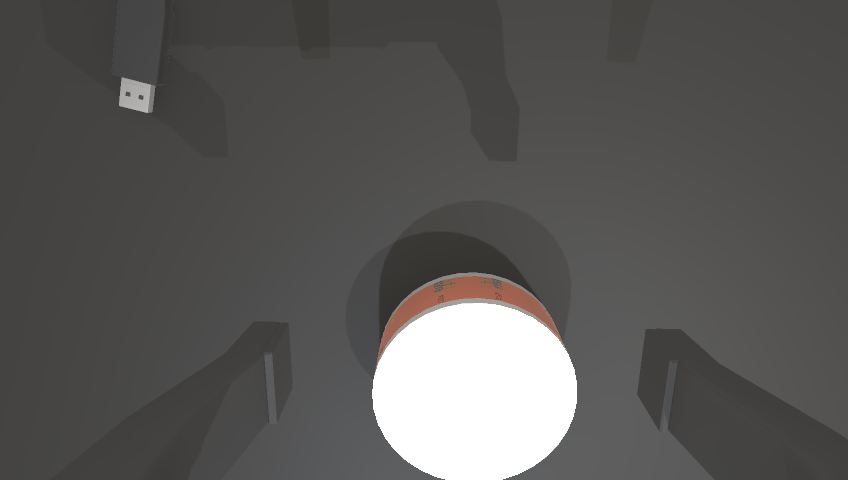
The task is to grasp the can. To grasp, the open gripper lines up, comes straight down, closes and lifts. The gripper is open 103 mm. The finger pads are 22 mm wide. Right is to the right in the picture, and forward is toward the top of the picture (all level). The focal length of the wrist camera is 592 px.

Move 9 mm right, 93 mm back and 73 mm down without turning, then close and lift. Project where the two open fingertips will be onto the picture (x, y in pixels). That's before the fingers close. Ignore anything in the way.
(360, 462) and (585, 467)

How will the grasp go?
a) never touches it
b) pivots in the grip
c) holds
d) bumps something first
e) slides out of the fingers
e

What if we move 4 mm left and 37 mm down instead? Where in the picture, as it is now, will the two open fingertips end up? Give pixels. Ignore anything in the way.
(304, 305) and (595, 310)

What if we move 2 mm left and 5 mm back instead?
(284, 369) and (631, 376)

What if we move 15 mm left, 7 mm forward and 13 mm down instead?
(251, 314) and (580, 320)

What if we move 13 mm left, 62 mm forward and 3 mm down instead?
(229, 143) and (611, 148)

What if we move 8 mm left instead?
(265, 355) and (614, 361)

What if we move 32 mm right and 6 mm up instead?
(398, 366) and (762, 373)

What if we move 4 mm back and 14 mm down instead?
(302, 346) and (624, 352)

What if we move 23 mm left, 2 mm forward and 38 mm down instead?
(251, 300) and (540, 305)
